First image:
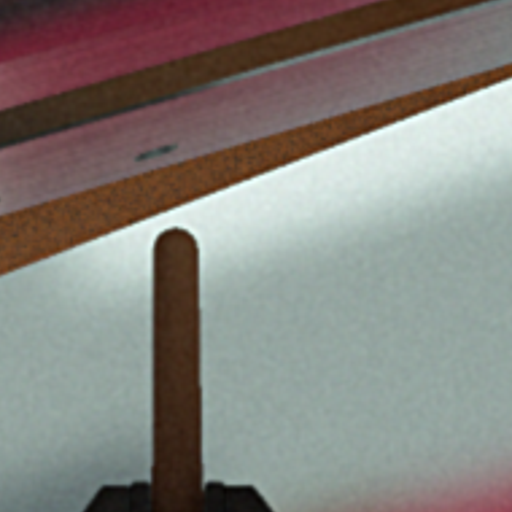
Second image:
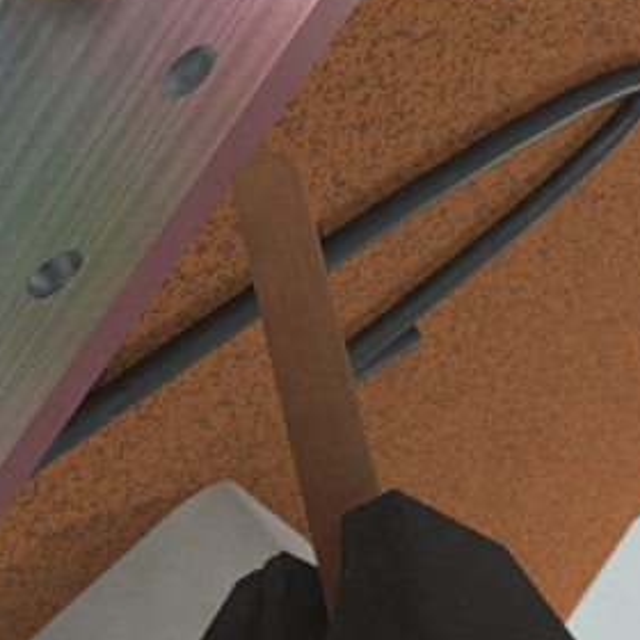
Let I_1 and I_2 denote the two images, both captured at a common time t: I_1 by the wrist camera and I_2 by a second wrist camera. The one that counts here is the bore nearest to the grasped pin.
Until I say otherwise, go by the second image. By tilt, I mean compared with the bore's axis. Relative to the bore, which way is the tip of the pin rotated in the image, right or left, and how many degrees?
Right, 25 degrees
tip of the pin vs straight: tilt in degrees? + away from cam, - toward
+12°
